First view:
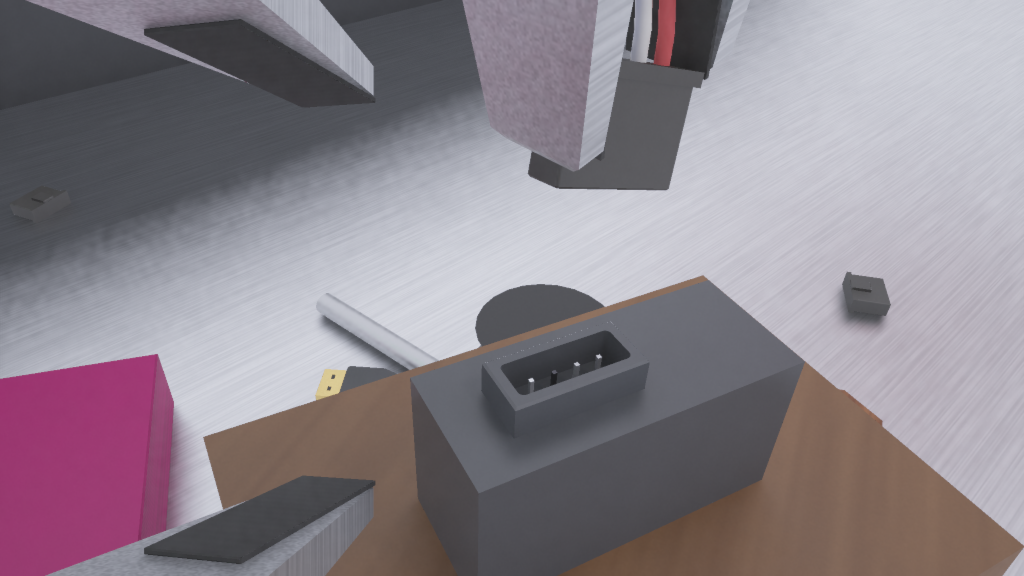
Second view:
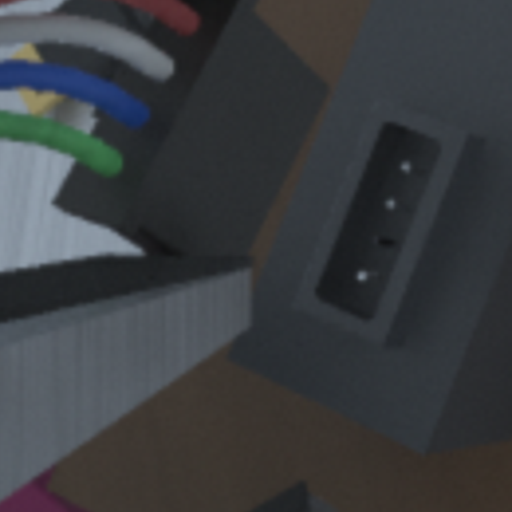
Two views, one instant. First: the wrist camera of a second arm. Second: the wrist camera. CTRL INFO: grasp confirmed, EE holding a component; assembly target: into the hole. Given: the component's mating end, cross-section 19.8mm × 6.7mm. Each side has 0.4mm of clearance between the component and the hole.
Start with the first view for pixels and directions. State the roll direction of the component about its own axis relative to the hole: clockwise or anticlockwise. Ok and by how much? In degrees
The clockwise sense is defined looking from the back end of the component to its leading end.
anticlockwise, 5 degrees

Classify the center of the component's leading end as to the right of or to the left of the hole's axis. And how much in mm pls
right, 2 mm

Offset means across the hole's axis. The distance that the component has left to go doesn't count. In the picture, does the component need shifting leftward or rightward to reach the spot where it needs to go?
It needs shifting leftward.

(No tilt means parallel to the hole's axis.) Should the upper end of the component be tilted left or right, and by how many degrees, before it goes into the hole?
Left, 5 degrees

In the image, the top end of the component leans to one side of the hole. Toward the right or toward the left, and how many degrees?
Toward the right, 5°

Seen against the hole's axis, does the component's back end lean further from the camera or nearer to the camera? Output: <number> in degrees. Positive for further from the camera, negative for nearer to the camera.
19

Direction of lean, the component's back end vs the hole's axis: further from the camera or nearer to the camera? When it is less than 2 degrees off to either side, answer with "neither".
further

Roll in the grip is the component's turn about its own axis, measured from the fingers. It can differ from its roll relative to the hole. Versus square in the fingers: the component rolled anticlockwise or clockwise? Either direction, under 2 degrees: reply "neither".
clockwise
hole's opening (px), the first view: [566, 361]
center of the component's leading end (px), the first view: [600, 183]
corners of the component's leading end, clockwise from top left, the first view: [525, 175], [637, 178], [670, 191], [556, 189]
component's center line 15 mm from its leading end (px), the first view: [624, 66]
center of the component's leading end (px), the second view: [253, 179]
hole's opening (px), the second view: [378, 220]
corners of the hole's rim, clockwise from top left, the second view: [384, 118], [444, 142], [371, 324], [312, 297]
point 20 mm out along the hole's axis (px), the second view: [297, 202]
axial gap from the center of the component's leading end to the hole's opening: 33 mm
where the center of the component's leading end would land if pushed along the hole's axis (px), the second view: [394, 213]
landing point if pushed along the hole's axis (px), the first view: [578, 364]

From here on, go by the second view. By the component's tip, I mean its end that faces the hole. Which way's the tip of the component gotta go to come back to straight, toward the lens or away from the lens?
Away

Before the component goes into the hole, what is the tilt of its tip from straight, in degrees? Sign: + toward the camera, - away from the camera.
+10°

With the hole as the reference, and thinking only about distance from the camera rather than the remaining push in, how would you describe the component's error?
Closer to the camera than the target

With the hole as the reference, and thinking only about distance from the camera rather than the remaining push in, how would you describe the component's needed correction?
Further from the camera
